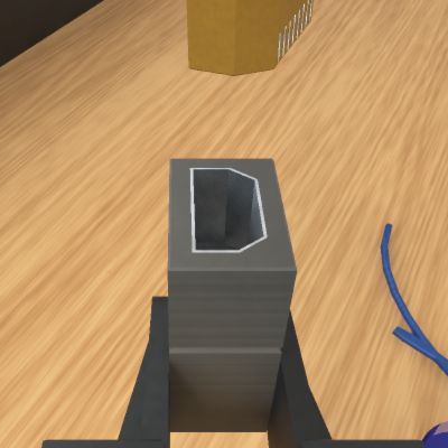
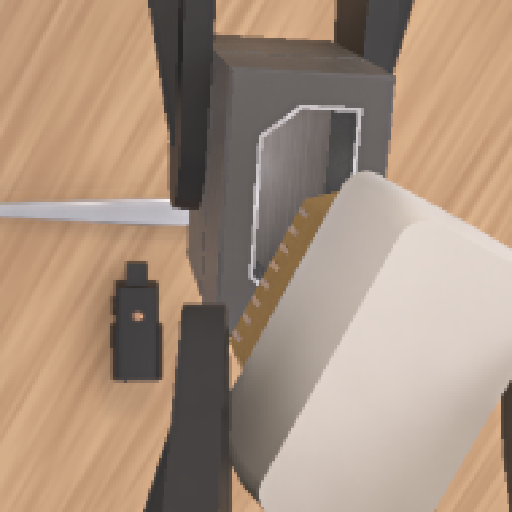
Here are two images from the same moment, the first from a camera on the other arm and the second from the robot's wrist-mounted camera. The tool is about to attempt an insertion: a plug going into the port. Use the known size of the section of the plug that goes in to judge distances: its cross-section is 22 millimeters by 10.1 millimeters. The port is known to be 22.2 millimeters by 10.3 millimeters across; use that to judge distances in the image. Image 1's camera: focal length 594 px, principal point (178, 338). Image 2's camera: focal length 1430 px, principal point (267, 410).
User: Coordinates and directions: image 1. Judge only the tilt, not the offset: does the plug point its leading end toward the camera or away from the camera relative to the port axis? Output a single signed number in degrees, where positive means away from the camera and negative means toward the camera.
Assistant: 2
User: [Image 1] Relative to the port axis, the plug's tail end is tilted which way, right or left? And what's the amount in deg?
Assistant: left, 2 degrees
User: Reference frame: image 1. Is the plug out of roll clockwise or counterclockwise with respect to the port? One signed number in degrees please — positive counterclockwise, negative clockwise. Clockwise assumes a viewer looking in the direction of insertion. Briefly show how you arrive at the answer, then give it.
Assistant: Across its leading end, its midline runs from (222, 35) to (293, 45)
Matched to the port, that would run from (219, 42) to (295, 38)
So it's rolled about 25° clockwise
So: -25
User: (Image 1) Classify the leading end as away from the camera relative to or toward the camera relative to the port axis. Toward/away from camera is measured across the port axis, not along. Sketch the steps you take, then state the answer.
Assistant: Image 1: leading end at (257, 40), port at (226, 206)
Image 2: leading end at (310, 292), port at (303, 210)
Let g be the gap along the axis, d the offset away from image 1's camera, and s the offset to the right in image 1
s ≈ 2.5 mm
In image 1 it looks 21.8 mm out along the axis: 0.83 g + 0.56 d - 0.01 s = 21.8
In image 2 it looks -4.2 mm across the axis (right is positive): -0.73 d - 0.68 s = -4.2
Solving: g = 24.0 mm, d = 3.4 mm
So: away
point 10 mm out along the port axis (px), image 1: (230, 149)
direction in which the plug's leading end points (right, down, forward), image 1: [0.05, 0.66, 0.75]
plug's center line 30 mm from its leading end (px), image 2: (391, 383)
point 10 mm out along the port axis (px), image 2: (318, 229)
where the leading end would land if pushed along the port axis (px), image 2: (276, 237)
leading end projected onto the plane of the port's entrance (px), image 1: (242, 195)
